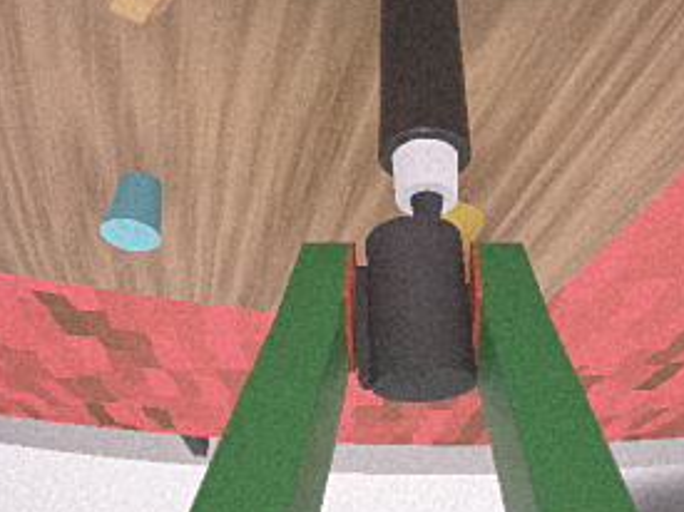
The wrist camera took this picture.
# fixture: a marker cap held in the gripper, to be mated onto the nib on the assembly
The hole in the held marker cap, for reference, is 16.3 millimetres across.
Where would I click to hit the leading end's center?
[413, 239]
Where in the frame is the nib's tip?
[427, 229]
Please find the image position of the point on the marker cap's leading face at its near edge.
[412, 213]
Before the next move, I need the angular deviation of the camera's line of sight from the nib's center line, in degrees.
58
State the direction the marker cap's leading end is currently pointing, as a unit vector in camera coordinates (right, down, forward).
[-0.06, -0.85, 0.53]
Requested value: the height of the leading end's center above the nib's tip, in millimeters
5.4
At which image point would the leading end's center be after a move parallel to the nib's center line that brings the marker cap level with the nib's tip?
[413, 217]
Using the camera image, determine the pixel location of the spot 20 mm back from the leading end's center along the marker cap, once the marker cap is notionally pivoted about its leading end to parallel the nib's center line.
[415, 330]
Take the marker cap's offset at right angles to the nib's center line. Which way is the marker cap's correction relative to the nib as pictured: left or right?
Right
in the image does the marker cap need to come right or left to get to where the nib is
right
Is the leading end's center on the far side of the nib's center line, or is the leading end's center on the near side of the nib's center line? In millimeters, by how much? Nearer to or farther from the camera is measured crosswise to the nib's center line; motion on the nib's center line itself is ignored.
5.0 mm to the near side
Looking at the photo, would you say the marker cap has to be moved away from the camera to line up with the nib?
Yes
